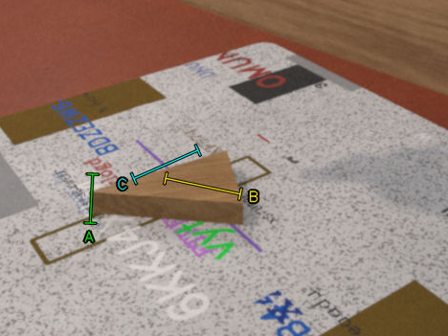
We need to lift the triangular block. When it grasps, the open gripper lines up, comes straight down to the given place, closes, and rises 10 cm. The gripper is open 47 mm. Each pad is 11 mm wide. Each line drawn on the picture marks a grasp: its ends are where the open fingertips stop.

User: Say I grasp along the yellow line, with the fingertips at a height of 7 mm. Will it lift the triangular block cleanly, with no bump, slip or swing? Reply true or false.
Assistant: false
